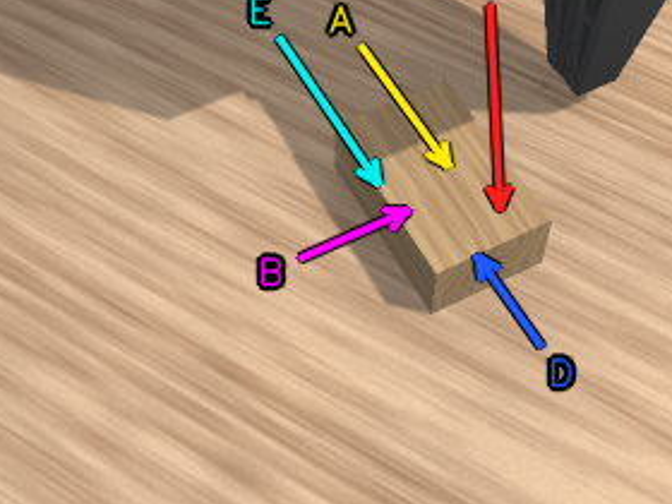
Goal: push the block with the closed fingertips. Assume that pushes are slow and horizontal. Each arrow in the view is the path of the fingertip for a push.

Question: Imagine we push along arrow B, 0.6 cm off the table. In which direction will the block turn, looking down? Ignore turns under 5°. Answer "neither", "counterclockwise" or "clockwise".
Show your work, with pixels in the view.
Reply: The push goes from [301, 257] to [406, 211].
In the view, it goes mostly right.
The center of mass is at [438, 193].
The push's line passes through the center of mass.
Pushing right, through the center of mass, slides it with almost no turn.
Answer: neither
